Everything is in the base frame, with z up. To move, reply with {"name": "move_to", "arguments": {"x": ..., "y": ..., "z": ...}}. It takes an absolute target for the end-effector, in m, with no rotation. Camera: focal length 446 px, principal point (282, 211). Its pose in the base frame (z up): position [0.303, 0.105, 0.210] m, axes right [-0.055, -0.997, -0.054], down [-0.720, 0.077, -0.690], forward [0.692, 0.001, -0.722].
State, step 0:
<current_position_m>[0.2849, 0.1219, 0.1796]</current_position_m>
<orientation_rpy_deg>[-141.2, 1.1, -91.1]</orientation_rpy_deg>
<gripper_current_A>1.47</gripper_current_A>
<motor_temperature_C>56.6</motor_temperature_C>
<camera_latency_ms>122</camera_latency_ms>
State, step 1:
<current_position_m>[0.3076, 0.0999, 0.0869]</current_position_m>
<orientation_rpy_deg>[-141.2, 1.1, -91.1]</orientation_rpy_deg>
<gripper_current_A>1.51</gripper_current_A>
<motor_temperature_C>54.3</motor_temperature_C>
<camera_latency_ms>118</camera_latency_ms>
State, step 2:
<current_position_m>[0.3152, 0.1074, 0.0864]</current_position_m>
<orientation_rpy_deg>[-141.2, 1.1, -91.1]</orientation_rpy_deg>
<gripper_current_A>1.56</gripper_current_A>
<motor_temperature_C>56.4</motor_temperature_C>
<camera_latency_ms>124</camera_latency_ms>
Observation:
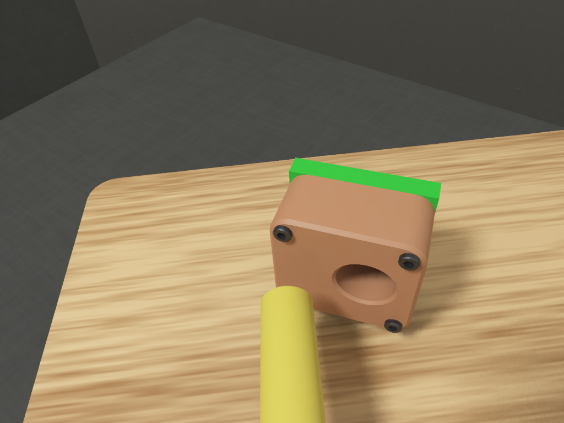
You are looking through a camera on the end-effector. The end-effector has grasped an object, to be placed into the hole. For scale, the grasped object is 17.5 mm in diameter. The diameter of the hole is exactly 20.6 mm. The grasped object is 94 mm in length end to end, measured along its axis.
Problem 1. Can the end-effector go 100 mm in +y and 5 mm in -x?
{"name": "move_to", "arguments": {"x": 0.3102, "y": 0.2074, "z": 0.0864}}

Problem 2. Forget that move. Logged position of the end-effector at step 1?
[0.3076, 0.0999, 0.0869]

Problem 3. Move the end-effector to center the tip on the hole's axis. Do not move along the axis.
{"name": "move_to", "arguments": {"x": 0.3063, "y": 0.0853, "z": 0.0865}}
